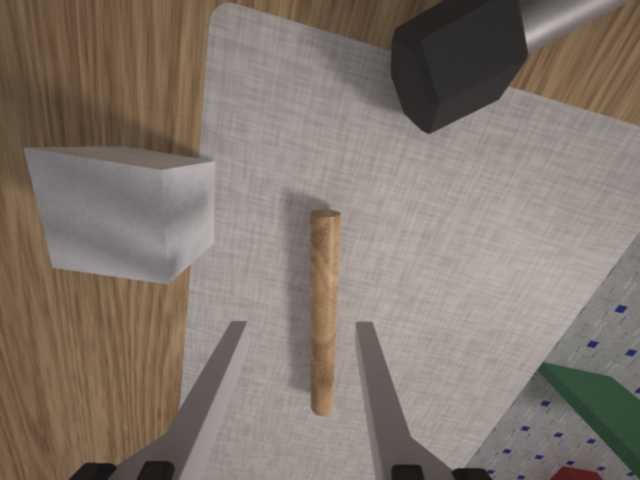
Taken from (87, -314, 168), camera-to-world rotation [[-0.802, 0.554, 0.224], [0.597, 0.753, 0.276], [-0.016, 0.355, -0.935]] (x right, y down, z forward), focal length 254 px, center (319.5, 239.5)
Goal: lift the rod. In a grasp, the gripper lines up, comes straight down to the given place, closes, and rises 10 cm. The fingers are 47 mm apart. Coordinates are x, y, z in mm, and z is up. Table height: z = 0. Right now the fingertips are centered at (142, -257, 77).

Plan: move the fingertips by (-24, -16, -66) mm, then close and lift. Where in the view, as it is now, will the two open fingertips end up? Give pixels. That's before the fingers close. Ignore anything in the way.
(288, 228) and (361, 228)

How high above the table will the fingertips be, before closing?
11 mm

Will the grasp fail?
No

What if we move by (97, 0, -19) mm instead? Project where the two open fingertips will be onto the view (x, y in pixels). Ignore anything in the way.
(138, 386) and (215, 387)

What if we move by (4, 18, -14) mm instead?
(274, 340) and (365, 341)

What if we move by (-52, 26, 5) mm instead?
(383, 323) and (500, 324)

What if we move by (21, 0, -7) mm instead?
(220, 343) and (316, 343)

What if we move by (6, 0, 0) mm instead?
(239, 338) and (344, 339)

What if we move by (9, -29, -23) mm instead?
(208, 272) and (301, 272)

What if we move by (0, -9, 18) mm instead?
(218, 352) and (346, 353)
